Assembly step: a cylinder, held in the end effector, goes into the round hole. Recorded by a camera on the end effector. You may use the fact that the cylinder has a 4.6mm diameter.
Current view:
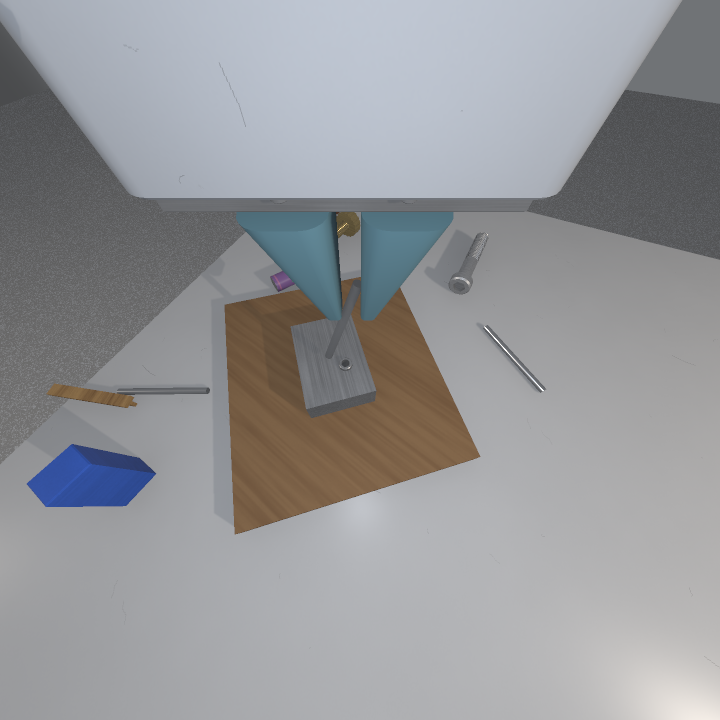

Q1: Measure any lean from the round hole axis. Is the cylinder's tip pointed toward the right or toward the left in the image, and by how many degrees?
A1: Toward the left, 17.1°
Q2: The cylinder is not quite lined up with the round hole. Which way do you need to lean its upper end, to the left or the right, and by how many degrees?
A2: To the left, 17.1°
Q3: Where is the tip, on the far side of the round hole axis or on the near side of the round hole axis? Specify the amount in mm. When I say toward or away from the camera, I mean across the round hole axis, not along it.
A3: far side, 5.3 mm
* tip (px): (328, 355)
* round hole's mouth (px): (345, 363)
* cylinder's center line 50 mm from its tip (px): (350, 302)
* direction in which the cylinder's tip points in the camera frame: [-0.30, 0.47, 0.83]
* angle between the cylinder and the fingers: 17.3 degrees
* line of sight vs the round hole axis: 28.1 degrees
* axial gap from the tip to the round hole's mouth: 3.2 mm
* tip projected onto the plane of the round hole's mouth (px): (329, 358)
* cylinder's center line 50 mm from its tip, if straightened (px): (317, 300)
